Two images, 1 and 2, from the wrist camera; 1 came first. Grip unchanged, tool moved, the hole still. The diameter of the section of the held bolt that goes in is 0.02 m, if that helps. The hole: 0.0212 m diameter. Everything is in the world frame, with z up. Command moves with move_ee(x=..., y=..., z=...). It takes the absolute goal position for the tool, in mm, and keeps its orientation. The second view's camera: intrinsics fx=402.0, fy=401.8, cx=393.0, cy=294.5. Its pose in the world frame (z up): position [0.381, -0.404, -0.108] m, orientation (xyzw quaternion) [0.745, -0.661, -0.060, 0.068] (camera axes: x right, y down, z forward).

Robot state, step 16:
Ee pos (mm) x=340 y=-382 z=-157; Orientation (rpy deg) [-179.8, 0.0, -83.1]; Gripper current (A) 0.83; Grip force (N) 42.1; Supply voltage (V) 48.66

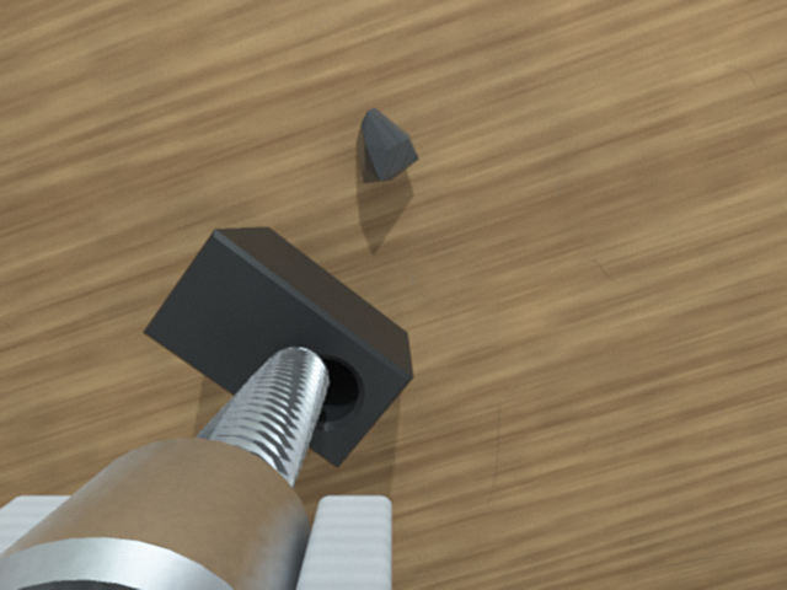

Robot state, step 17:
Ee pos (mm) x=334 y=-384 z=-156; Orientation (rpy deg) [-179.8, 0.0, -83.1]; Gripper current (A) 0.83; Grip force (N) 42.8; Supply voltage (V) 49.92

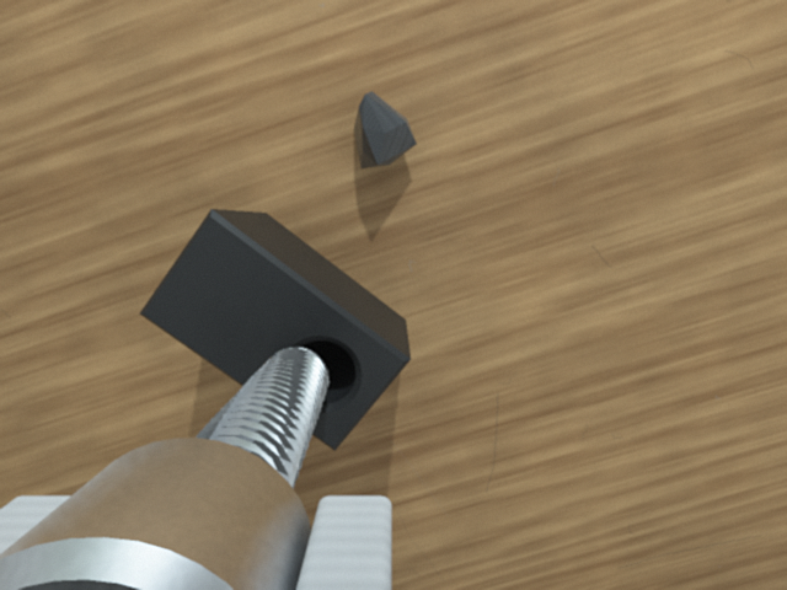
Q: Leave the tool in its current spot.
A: move_ee(x=334, y=-384, z=-156)
